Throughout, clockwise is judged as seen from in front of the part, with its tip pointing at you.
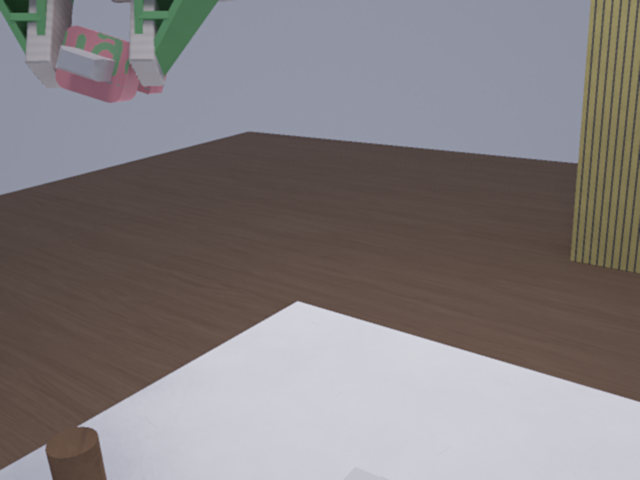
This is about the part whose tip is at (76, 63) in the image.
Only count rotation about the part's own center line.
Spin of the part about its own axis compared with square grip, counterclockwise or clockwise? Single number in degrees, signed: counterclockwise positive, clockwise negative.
-19
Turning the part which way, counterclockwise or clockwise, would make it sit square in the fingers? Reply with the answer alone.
counterclockwise
